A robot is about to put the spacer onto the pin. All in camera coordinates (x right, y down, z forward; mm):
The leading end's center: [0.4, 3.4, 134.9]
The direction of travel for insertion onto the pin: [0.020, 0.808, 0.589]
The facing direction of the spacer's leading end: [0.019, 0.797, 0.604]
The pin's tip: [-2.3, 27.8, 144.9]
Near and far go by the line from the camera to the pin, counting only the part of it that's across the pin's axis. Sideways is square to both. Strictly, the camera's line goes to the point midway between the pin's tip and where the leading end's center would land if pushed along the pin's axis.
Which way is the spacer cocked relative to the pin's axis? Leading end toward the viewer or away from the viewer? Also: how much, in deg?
1° away

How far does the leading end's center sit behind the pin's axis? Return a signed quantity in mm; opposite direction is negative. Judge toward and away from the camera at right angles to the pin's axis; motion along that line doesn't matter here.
6.2

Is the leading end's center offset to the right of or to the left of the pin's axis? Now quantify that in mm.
3.4 mm right
